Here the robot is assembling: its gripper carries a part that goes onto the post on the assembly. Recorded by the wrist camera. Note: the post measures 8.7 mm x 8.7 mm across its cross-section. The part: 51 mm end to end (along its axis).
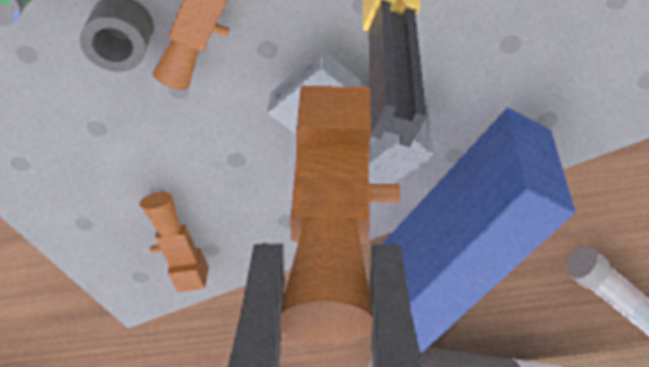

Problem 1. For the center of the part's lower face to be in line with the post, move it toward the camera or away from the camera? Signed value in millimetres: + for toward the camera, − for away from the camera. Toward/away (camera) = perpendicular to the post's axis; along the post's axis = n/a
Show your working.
Leading end at [334, 112], post at [398, 126]
Gap along the axis ≈ 1.2 mm
Pushed straight on, it lands at [334, 109]
Its miss has a component of 18.3 px toward the camera
Scale that way ≈ 3.93 px/mm
Offset = 18.3 / 3.93 = 4.7 mm
So: -4.7
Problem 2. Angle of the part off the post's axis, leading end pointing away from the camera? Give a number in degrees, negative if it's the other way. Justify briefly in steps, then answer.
Leading end at [334, 112]
50 mm back along its center line: [326, 319]
If it were straight, that would be at [326, 320]
The difference has a component of 0.9 px toward the camera
At about 4.27 px/mm, that's 0.9 / 4.27 = 0.2 mm
Its rear end leans asin(0.2 / 50) = 0° that way
So: 0
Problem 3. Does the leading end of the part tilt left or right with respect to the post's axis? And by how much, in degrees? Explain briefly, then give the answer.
Leading end at [334, 112]
50 mm back along its center line: [326, 319]
If it were straight, that would be at [326, 320]
The difference has a component of 0.3 px left
At about 6.77 px/mm, that's 0.3 / 6.77 = 0.0 mm
Its rear end leans asin(0.0 / 50) = 0° that way
So: 0°
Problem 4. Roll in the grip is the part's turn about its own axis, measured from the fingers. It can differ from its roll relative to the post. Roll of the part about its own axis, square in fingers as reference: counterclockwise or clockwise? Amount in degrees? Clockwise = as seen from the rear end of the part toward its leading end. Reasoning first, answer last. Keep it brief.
Across its leading end, its midline runs from [300, 111] to [368, 113]
Square in the fingers, that would run from [300, 111] to [368, 113]
So it's rolled about 0°
So: 0°
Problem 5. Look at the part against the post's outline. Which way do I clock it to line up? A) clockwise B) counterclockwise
A
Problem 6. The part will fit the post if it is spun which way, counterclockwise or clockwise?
clockwise
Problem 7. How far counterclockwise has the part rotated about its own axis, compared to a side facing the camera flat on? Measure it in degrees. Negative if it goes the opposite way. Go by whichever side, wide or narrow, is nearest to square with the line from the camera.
+1
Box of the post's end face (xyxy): [371, 105, 425, 146]
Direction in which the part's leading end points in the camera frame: [0.00, -0.62, 0.79]
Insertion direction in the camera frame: [0.00, -0.62, 0.78]
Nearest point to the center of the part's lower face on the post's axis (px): [398, 130]
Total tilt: 0°
